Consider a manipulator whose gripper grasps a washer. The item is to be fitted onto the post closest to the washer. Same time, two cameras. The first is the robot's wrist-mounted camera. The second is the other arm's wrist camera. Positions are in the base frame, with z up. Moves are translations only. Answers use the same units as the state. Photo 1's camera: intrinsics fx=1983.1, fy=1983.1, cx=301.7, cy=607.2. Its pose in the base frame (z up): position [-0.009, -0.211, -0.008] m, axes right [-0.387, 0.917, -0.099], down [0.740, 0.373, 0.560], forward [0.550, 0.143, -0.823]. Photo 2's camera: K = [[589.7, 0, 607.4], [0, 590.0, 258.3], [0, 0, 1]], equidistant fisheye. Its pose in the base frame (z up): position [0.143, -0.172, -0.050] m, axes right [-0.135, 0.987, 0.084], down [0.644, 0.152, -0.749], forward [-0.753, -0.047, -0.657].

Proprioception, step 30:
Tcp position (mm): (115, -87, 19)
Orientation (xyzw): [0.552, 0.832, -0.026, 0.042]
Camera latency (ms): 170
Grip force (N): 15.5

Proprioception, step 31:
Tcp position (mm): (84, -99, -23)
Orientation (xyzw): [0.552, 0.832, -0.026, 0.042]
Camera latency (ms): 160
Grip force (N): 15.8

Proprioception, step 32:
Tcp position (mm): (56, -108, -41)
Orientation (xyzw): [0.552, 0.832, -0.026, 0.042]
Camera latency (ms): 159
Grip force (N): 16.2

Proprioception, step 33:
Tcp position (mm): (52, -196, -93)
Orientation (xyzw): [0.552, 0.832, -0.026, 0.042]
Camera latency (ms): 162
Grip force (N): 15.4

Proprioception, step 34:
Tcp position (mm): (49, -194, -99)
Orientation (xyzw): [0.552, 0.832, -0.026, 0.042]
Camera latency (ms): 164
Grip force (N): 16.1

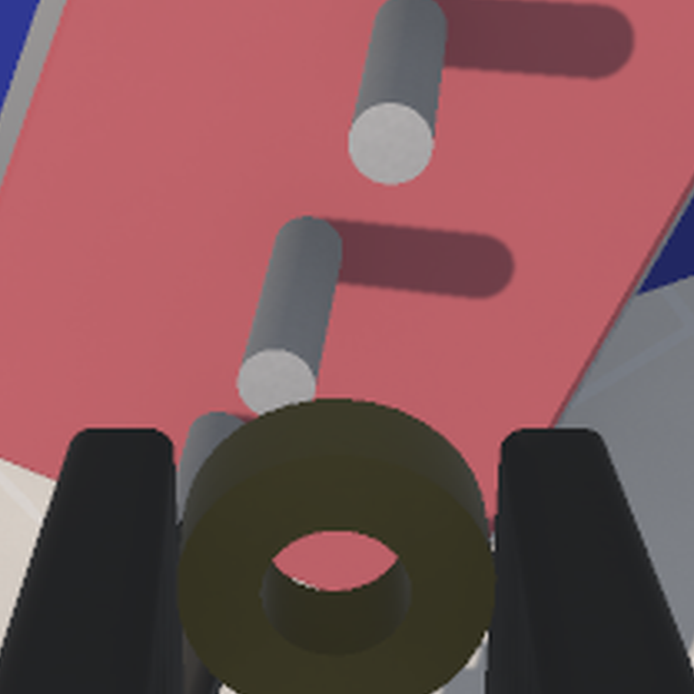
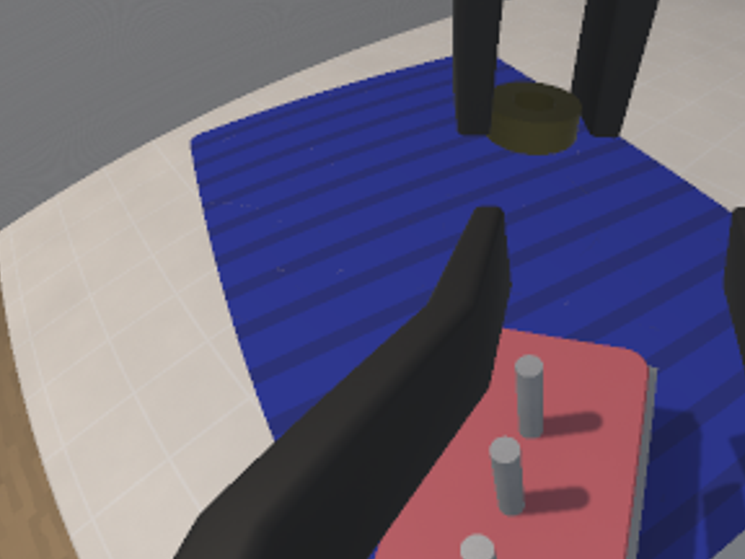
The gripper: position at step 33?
(52, -196, -93)
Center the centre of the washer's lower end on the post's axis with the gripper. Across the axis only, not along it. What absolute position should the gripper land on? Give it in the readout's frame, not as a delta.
(51, -194, -99)
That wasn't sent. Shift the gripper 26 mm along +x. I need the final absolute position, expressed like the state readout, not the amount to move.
(75, -194, -99)
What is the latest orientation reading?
[0.552, 0.832, -0.026, 0.042]
